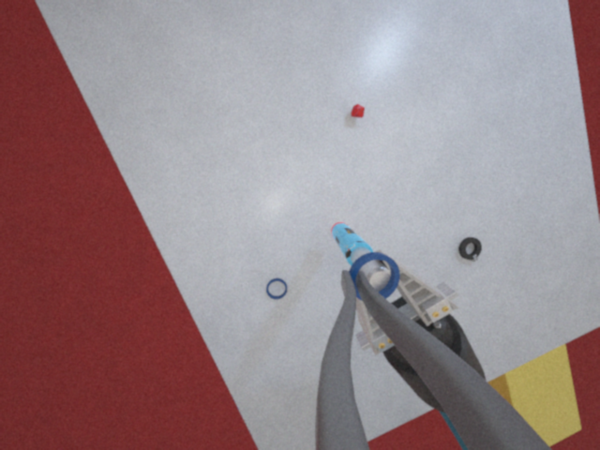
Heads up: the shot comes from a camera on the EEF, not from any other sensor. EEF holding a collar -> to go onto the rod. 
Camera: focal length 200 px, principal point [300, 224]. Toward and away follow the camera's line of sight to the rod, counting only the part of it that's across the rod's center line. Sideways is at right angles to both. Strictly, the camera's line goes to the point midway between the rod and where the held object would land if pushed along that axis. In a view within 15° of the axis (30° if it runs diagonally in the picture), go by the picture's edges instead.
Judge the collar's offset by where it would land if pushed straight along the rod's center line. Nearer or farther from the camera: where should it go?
farther
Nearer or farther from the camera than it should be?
nearer
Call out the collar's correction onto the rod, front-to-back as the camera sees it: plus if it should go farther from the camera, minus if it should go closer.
+8 mm
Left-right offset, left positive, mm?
2 mm
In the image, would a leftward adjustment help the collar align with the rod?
No
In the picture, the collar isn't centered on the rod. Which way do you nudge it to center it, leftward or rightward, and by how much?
Rightward, 2 mm
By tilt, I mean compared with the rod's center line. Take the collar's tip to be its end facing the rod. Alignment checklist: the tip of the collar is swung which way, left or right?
left
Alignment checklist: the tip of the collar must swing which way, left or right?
right
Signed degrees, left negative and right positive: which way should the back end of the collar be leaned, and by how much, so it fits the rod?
-6°
